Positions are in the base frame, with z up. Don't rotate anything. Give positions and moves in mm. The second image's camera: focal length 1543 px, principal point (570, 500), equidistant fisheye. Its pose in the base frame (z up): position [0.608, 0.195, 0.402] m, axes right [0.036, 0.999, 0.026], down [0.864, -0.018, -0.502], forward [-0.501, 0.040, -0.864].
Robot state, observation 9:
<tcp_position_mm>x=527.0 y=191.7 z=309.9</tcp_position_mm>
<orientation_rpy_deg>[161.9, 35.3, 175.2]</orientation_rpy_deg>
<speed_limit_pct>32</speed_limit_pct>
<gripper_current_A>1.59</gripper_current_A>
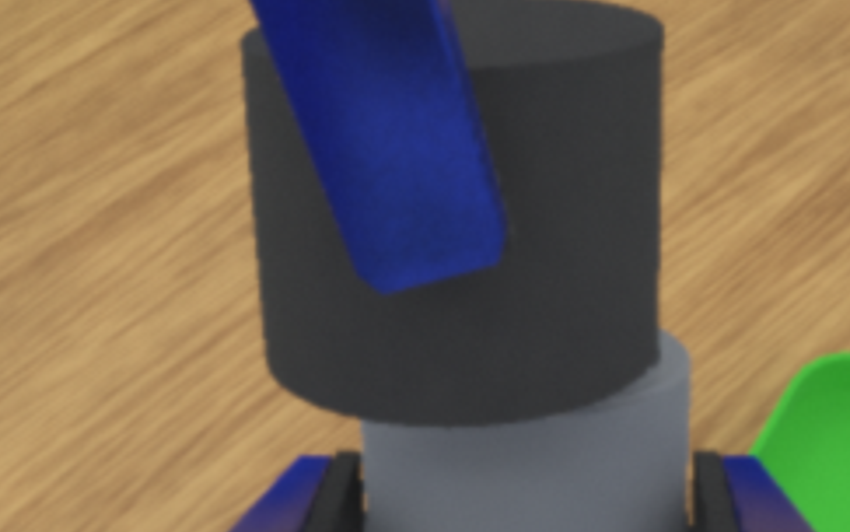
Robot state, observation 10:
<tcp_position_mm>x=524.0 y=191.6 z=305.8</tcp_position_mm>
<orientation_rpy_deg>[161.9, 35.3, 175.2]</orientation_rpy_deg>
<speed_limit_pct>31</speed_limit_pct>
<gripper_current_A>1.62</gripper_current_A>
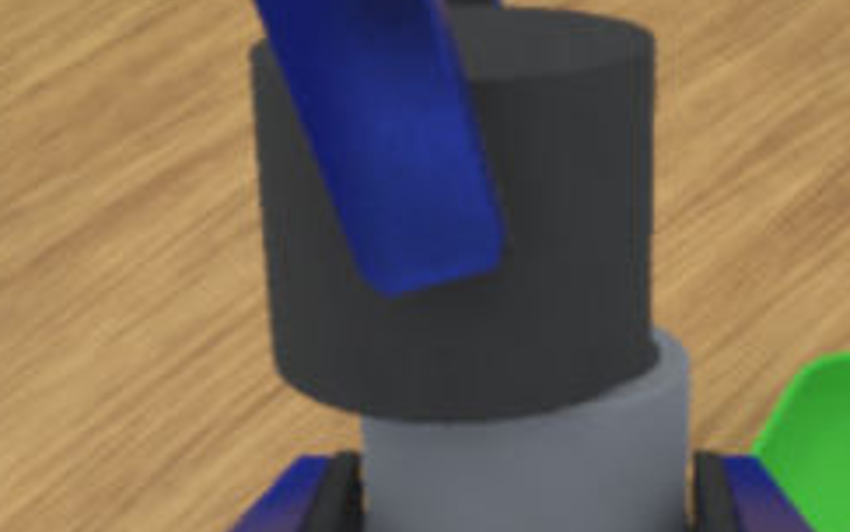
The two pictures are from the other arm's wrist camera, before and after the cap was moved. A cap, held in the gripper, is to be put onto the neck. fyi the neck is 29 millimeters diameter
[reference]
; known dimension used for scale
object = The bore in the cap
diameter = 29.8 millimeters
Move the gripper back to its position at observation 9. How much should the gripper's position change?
x=3.0 y=0.1 z=4.1
